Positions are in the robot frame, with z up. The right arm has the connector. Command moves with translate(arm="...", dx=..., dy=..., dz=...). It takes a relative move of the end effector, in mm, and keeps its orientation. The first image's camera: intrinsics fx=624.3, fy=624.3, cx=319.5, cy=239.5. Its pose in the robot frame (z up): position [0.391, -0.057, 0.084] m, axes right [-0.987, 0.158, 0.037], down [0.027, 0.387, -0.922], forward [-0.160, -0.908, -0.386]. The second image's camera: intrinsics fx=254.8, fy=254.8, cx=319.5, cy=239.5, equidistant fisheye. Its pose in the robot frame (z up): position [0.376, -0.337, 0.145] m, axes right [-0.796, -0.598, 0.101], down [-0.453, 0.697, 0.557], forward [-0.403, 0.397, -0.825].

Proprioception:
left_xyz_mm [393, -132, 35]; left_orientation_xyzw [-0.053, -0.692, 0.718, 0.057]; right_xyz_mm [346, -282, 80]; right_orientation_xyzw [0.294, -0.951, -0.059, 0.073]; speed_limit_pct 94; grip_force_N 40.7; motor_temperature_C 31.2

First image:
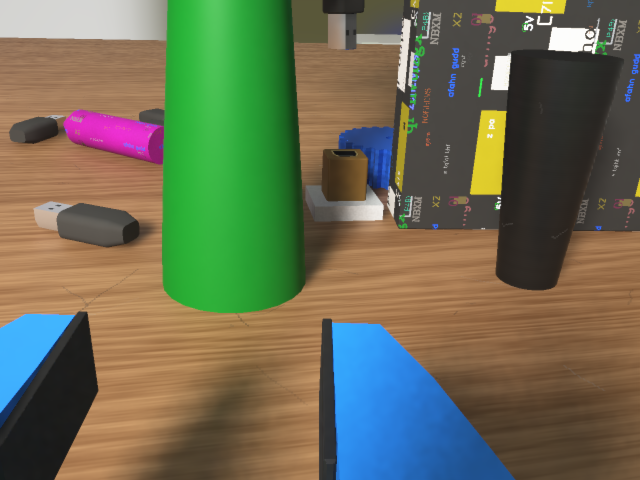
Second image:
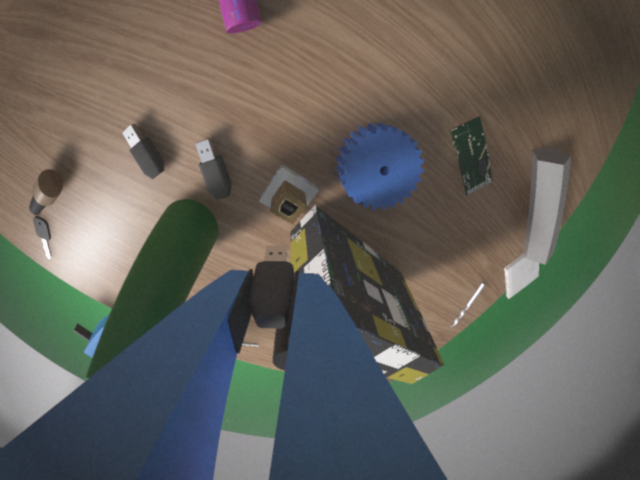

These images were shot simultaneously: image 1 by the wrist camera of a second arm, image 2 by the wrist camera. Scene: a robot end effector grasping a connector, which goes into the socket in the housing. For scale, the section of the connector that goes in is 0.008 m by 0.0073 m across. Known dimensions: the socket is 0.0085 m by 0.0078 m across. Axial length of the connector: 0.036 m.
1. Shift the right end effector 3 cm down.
translate(arm="right", dx=0, dy=0, dz=-30)
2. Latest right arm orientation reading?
[0.294, -0.951, -0.059, 0.073]
